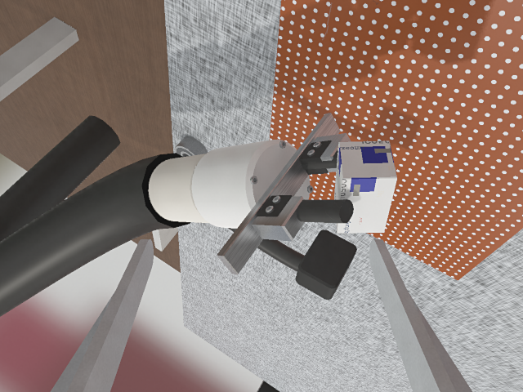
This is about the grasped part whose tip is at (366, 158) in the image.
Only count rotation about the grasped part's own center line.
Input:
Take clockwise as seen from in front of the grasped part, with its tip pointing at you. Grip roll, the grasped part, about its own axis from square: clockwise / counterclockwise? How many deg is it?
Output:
counterclockwise, 29 degrees
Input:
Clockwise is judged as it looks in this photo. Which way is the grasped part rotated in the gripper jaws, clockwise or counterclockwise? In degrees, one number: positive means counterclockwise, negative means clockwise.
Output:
29
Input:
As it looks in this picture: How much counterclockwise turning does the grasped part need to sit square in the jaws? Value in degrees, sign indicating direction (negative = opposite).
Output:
-29
